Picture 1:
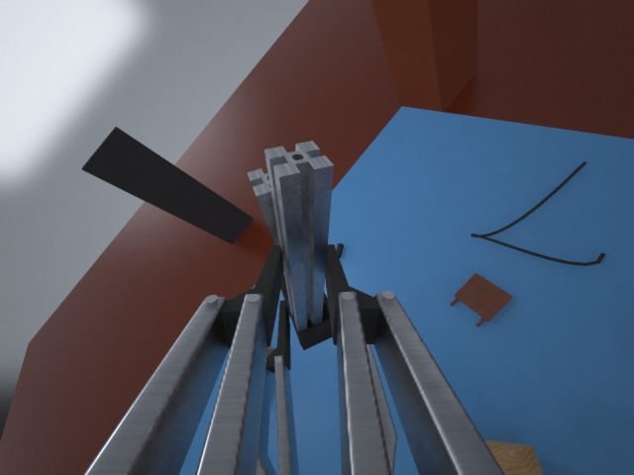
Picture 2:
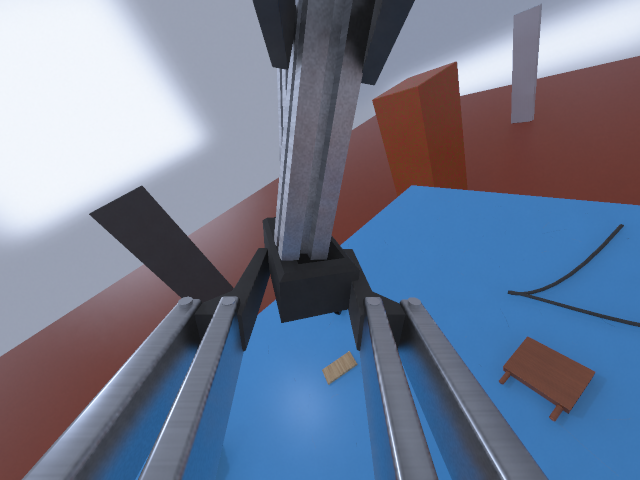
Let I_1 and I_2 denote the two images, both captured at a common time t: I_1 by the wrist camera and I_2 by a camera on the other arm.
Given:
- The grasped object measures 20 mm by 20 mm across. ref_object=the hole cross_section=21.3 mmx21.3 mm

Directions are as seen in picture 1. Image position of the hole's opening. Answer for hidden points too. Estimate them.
[314, 311]
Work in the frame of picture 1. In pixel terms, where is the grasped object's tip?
[305, 315]
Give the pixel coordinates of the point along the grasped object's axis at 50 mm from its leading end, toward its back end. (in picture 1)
[304, 283]
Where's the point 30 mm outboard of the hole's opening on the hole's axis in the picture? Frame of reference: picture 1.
[310, 296]
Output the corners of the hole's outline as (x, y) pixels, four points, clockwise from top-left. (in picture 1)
[298, 305], [321, 295], [331, 317], [307, 329]
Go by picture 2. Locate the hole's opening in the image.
[315, 249]
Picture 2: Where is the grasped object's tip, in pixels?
[299, 248]
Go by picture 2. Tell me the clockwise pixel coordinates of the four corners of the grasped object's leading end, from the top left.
[273, 239], [313, 239], [326, 259], [281, 260]
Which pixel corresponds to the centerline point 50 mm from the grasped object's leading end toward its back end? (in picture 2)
[315, 129]
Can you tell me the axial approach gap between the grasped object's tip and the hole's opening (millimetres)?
1.6 mm
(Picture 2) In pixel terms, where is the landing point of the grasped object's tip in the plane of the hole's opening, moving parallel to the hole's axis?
[299, 251]
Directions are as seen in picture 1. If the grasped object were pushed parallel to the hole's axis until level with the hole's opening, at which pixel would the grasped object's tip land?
[305, 316]
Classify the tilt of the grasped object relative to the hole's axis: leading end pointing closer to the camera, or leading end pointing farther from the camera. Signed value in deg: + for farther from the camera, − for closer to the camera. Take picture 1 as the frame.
-2
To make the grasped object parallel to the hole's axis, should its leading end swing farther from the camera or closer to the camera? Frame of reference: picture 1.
farther
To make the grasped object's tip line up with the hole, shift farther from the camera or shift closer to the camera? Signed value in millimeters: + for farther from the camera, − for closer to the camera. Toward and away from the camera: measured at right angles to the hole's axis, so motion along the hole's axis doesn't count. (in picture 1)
1.2
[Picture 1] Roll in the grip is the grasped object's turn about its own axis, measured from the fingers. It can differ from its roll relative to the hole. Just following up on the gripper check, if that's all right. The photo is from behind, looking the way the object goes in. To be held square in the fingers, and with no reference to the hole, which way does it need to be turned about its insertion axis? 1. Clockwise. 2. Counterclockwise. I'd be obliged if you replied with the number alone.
1
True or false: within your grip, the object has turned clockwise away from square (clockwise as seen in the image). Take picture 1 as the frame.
False
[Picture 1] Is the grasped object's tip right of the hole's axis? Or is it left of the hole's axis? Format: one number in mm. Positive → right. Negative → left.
-7.9
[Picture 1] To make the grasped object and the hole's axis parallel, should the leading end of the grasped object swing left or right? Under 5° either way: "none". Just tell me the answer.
right
